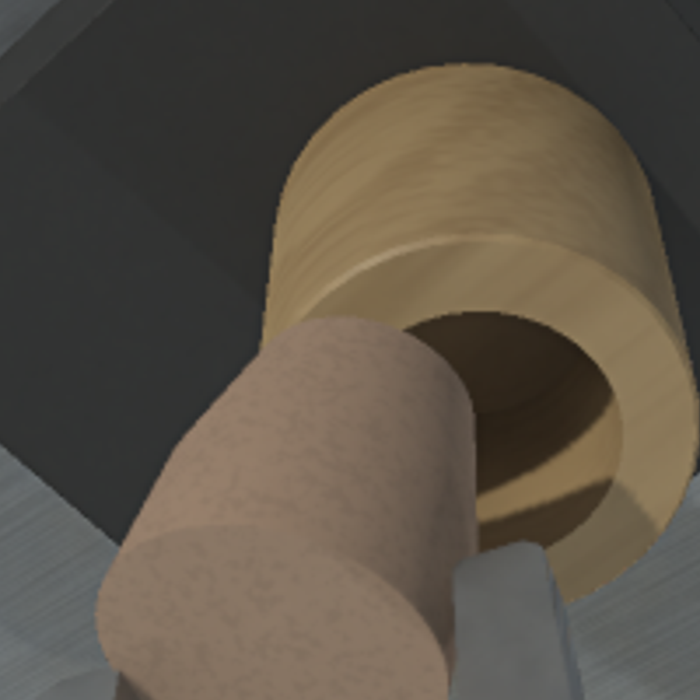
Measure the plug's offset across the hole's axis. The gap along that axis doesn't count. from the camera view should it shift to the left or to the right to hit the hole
to the right
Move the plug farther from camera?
Yes
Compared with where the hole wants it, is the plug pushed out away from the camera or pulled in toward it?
Pulled in
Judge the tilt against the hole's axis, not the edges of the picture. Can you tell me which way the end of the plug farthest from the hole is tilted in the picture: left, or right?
Left
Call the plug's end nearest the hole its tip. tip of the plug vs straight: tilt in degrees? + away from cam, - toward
-11°
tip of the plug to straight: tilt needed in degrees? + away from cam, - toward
+11°
